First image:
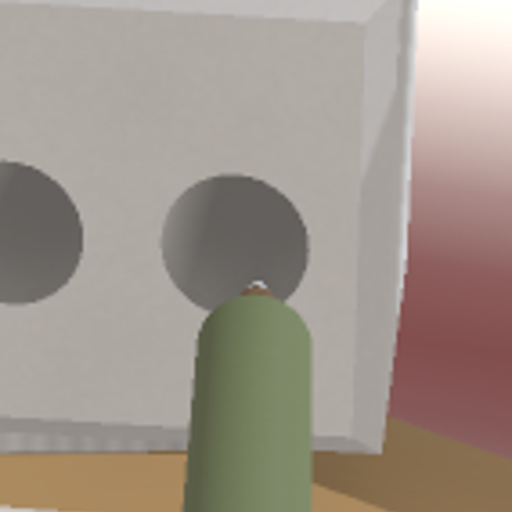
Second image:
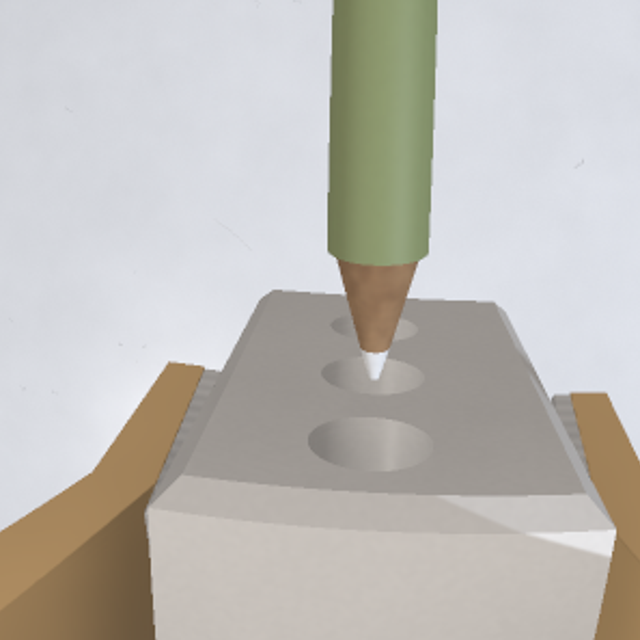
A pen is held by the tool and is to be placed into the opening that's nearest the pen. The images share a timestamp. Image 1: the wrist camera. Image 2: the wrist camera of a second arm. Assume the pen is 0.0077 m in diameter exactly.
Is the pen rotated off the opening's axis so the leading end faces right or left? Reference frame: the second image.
right

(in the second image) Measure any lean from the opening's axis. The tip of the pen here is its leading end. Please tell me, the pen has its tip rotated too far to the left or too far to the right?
Too far to the right.

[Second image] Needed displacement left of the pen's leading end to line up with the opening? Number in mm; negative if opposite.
0

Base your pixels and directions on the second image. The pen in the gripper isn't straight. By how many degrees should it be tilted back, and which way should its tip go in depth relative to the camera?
4°, tip toward the camera

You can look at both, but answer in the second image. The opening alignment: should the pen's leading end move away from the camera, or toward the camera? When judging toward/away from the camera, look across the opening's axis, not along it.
away
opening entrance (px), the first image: (235, 247)
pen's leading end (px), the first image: (257, 285)
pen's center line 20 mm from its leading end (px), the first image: (251, 409)
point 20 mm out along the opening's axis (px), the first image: (206, 354)
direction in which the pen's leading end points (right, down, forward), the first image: [-0.03, -0.57, 0.82]
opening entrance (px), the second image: (370, 442)
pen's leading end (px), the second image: (373, 377)
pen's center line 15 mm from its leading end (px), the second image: (379, 194)
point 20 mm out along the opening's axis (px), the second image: (385, 212)
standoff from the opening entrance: 7 mm
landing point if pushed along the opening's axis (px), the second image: (369, 454)
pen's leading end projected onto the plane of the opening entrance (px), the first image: (266, 250)

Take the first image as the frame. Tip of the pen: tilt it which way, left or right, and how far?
4° to the right

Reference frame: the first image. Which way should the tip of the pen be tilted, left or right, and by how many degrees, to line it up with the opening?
Right, 4 degrees
